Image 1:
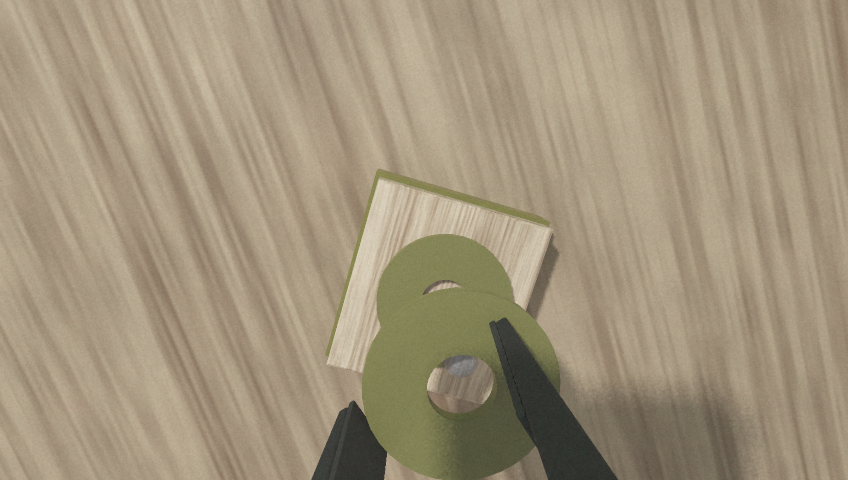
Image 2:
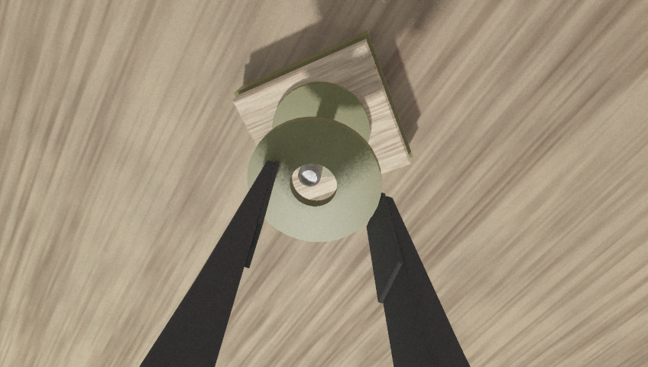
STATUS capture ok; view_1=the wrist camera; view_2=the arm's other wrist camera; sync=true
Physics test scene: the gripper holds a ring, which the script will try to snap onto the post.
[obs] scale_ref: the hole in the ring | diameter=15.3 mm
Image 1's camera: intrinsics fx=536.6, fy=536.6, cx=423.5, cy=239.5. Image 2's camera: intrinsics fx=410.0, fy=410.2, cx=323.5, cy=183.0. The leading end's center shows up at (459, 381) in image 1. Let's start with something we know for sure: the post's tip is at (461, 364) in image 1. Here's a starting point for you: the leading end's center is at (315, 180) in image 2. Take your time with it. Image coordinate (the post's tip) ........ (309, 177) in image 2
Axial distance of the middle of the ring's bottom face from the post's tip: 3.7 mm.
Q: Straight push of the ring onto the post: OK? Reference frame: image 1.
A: Yes. It's lined up and straight, so slide it straight on.
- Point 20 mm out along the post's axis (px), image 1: (473, 406)
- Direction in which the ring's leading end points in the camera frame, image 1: [-0.06, -0.14, 0.99]
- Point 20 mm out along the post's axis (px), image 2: (301, 206)
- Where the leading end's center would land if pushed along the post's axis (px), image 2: (316, 175)
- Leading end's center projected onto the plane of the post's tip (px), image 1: (458, 374)
